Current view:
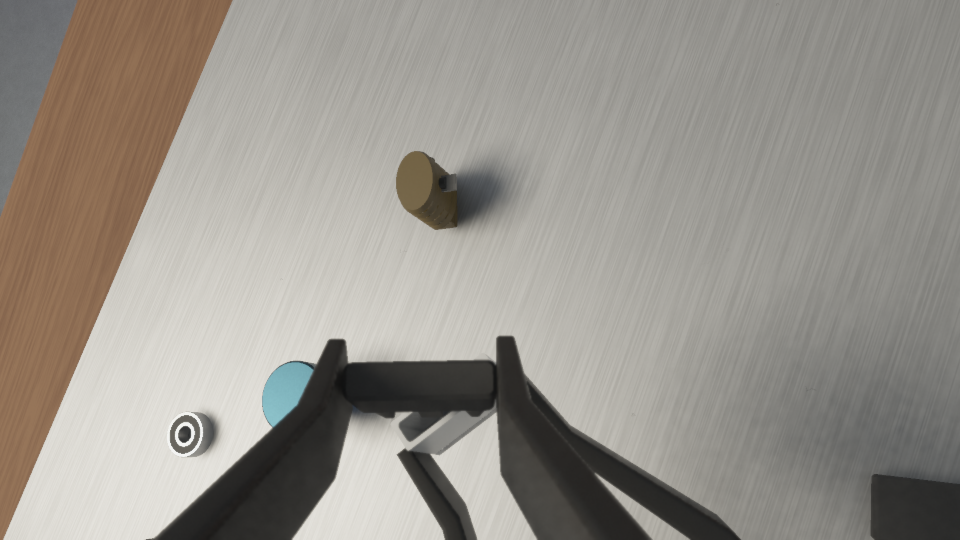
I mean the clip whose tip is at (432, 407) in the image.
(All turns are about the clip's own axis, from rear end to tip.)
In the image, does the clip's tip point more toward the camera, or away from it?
away
